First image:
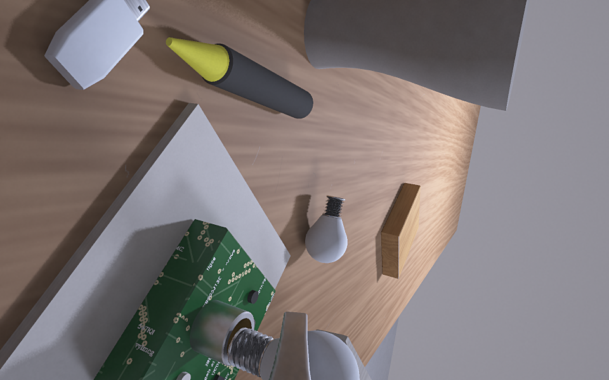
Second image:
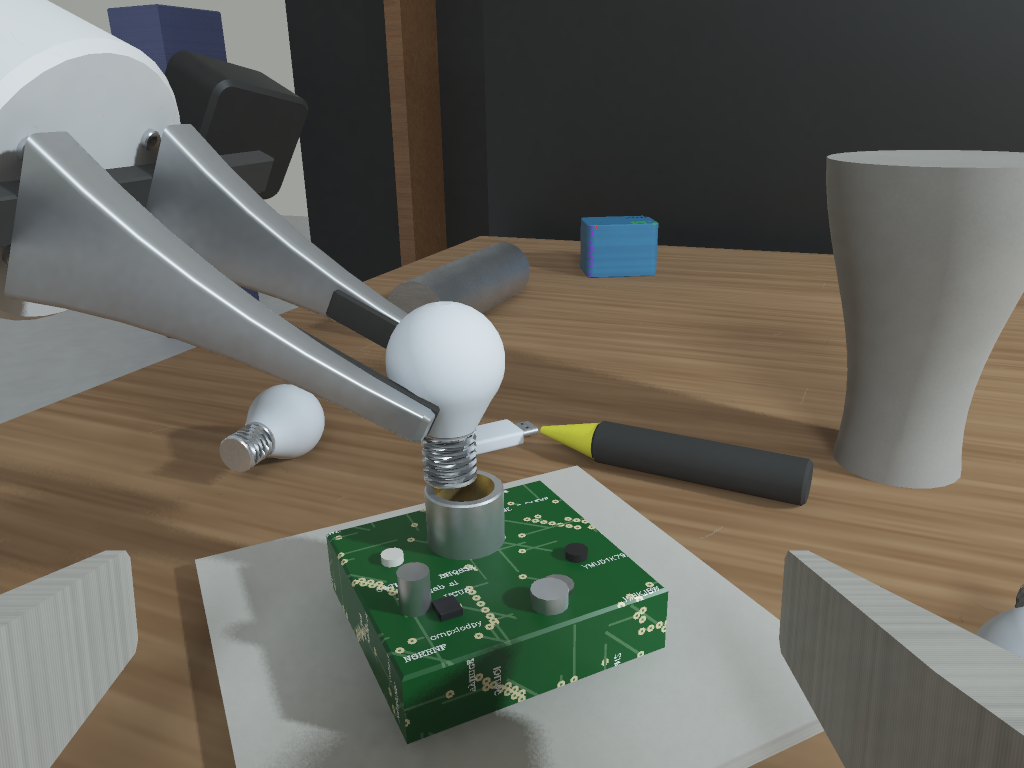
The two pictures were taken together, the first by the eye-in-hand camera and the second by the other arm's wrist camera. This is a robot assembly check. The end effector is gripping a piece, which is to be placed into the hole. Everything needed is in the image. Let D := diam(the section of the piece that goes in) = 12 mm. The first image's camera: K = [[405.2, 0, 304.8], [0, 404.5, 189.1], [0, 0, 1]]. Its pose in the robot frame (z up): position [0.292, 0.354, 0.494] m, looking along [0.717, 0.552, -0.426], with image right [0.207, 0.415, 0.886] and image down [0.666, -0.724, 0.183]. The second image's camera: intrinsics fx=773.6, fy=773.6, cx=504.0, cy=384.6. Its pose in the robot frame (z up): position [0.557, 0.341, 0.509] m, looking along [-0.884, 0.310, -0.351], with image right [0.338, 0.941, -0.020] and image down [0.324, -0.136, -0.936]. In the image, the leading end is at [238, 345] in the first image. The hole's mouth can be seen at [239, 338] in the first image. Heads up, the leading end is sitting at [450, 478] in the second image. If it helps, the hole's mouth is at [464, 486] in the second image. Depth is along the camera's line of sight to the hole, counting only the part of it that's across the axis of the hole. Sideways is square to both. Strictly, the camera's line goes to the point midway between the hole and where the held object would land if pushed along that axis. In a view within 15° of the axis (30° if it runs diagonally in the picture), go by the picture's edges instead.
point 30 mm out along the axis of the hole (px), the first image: [324, 374]
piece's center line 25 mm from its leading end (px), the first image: [310, 374]
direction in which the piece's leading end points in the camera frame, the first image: [-0.89, -0.16, 0.43]
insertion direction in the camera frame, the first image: [-0.89, -0.18, 0.43]
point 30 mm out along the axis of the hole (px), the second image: [458, 356]
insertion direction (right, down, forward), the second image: [0.02, 0.94, 0.35]
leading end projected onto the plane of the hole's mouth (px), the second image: [450, 485]
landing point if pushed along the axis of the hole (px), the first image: [233, 343]
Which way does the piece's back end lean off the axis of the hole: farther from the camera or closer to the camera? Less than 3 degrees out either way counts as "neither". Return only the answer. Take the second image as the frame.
neither
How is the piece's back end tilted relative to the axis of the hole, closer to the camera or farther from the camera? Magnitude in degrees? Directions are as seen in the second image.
farther, 1 degree
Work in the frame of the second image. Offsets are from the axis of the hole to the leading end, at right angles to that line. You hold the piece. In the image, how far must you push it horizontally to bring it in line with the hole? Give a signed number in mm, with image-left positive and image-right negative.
-3 mm
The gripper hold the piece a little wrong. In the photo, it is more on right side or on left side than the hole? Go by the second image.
Left side
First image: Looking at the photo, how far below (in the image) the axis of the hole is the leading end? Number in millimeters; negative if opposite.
2
